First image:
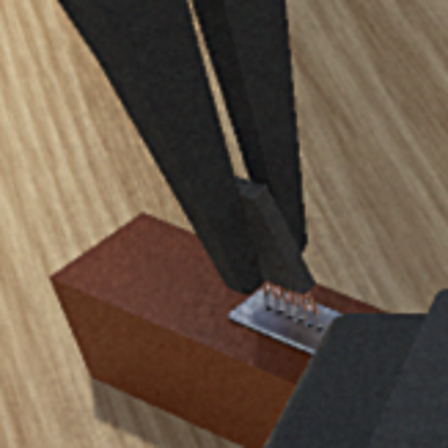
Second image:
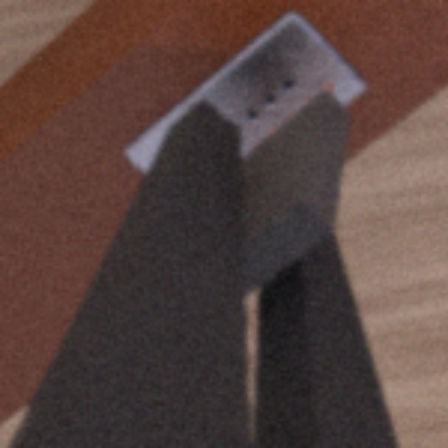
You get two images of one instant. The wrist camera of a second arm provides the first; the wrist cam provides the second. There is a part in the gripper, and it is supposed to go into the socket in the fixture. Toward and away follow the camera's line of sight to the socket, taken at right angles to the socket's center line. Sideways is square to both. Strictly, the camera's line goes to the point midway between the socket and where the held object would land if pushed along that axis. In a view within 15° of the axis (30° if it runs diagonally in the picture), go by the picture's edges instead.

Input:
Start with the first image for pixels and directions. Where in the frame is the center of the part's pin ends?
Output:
[292, 303]
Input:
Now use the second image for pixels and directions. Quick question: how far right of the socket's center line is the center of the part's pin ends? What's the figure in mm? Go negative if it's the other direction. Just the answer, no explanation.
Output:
4
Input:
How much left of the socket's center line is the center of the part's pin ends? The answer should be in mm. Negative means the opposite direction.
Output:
-4
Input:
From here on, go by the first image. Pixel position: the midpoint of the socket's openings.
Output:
[294, 318]
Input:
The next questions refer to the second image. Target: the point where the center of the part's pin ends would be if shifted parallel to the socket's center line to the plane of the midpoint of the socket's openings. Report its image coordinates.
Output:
[284, 123]
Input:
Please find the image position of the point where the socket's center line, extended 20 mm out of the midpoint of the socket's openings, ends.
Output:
[241, 230]
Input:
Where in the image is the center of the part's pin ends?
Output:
[284, 124]
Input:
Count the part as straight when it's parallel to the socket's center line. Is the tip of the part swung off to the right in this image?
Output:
Yes.
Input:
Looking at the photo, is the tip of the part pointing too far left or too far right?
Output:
It's pointing too far right.
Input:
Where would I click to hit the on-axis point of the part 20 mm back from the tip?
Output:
[263, 204]
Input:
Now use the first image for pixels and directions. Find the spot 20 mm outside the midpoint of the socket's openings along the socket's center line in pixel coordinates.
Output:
[270, 235]
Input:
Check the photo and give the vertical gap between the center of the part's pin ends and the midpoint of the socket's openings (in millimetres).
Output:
0
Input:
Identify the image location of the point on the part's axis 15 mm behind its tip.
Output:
[263, 250]
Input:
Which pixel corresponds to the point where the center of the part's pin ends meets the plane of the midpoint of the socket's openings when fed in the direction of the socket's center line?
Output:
[292, 304]
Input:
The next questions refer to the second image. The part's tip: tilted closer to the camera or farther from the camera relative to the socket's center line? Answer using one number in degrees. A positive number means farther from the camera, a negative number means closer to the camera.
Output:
8
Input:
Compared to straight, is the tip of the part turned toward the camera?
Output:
No
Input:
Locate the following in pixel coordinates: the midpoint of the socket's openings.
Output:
[243, 123]
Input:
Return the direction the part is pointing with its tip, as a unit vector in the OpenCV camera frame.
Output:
[0.15, -0.37, 0.92]
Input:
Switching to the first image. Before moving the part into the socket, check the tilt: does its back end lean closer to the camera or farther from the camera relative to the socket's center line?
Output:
Closer
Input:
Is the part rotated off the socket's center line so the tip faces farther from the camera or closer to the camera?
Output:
Farther
